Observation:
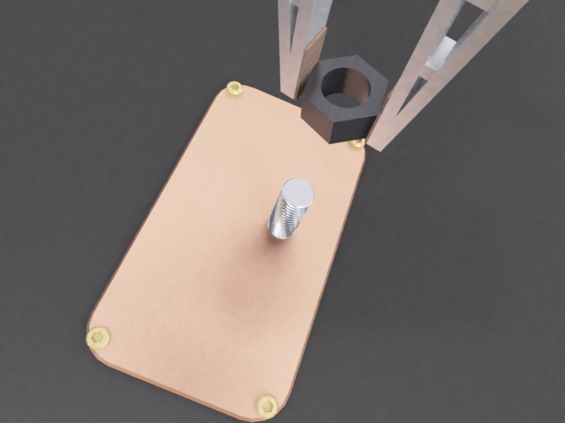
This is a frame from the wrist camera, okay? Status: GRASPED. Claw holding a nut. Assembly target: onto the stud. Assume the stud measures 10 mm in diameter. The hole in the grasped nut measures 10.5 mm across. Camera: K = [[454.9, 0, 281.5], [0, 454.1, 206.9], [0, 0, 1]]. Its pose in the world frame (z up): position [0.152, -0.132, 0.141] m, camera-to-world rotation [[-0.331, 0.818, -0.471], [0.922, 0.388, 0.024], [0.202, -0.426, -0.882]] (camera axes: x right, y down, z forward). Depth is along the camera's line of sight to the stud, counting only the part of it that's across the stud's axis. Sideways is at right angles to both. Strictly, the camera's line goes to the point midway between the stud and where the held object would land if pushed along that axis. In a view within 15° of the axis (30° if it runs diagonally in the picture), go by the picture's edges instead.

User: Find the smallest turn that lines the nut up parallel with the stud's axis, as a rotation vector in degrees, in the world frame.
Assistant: [-10, -5, 0]
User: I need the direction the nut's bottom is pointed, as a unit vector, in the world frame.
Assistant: [-0.09, 0.17, -0.98]
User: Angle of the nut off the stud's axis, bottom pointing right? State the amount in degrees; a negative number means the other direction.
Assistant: 9
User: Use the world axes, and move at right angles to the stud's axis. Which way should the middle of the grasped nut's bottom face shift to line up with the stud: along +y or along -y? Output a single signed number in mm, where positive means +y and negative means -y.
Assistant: -0.4
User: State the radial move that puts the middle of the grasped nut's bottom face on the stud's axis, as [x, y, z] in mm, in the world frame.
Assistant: [3.2, -0.4, 0.0]
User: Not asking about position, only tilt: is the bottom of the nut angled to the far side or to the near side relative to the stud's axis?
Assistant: Far side
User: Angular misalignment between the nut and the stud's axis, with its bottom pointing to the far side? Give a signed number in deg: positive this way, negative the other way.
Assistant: 6
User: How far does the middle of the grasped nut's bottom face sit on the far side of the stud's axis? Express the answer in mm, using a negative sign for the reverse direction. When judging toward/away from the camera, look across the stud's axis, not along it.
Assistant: 3.2
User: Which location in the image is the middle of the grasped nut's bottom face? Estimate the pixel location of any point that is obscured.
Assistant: [340, 111]
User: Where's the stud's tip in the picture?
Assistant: [298, 192]
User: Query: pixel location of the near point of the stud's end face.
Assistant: [291, 205]
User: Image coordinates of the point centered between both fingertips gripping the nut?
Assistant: [338, 110]
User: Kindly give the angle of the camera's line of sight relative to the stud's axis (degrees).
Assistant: 31°
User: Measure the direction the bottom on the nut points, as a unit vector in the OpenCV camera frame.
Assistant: [-0.01, 0.41, 0.91]
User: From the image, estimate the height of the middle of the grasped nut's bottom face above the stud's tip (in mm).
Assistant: 34.5 mm
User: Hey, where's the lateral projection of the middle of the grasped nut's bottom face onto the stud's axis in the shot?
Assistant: [335, 121]
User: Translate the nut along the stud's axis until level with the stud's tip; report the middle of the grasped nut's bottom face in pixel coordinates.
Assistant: [303, 184]
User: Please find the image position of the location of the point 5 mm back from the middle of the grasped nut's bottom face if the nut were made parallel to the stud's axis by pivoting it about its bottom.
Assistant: [347, 97]
